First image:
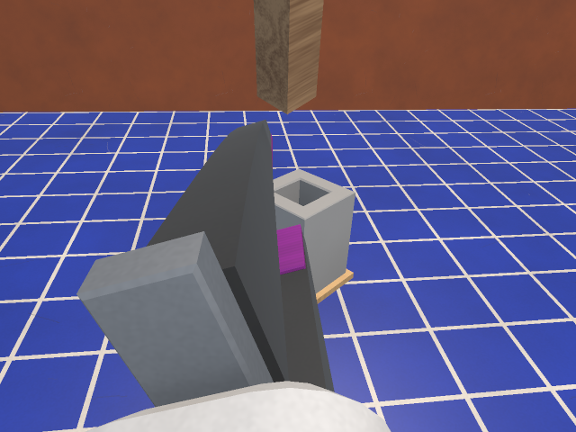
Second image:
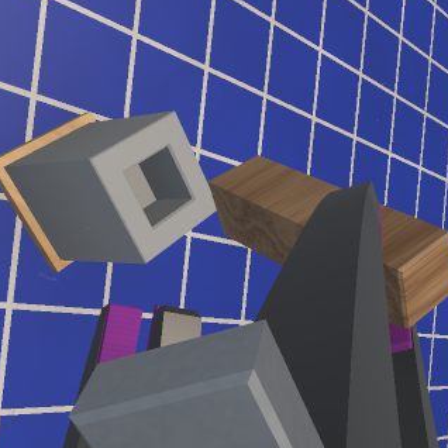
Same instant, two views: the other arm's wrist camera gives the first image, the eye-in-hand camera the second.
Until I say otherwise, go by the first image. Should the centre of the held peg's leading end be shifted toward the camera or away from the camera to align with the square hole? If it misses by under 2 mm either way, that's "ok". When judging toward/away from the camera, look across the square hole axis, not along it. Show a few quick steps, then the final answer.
The first image: tip at [286, 98], square hole at [301, 191]
The second image: tip at [239, 194], square hole at [161, 186]
Let g be the gap along the axis, d the offset away from the first image's camera, and s the offset to the right in the first image
s ≈ -7.2 mm
In the first image it looks 32.6 mm out along the axis: 0.89 g + 0.46 d + 0.01 s = 32.6
In the second image it looks 2.9 mm across the axis (down is positive): -0.92 d + 0.4 s = 2.9
Solving: g = 40.0 mm, d = -6.3 mm
Final answer: away
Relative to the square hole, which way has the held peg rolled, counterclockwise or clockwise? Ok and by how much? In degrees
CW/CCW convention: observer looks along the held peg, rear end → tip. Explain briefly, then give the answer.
Across its tip, its midline runs from [273, 90] to [300, 106]
Matched to the square hole, that would run from [273, 90] to [300, 106]
So it's rolled about 0°
Final answer: 0°
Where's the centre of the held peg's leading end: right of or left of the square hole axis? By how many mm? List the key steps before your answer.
Tip at [286, 98], square hole at [301, 191]
Gap along the axis ≈ 40.1 mm
Pushed straight in, it lands at [283, 197]
Its miss has a component of 17.7 px left
Scale that way ≈ 2.46 px/mm
Offset = 17.7 / 2.46 = 7.2 mm
Final answer: left, 7.2 mm
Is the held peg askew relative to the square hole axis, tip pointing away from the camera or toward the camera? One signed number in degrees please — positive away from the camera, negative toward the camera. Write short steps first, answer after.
If it were straight, the held peg would be seen about 74° from end-on
It's seen about 55° from end-on
Its rear end leans 74 - 55 = 19° toward the camera, so its tip points away from the camera
Final answer: 19
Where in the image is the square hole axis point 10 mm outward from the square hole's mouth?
[302, 168]
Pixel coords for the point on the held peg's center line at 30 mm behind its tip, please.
[288, 14]
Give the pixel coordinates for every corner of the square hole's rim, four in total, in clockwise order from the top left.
[272, 190], [300, 178], [330, 191], [303, 205]
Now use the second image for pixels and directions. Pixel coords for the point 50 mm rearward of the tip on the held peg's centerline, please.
[391, 264]
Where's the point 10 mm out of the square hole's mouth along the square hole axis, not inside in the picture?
[184, 185]
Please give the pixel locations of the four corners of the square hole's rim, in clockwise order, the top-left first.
[125, 172], [168, 145], [193, 198], [153, 227]
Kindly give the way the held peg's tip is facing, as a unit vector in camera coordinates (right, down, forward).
[-0.73, -0.36, 0.57]
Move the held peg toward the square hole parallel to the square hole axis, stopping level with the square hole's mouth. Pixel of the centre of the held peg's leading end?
[134, 198]
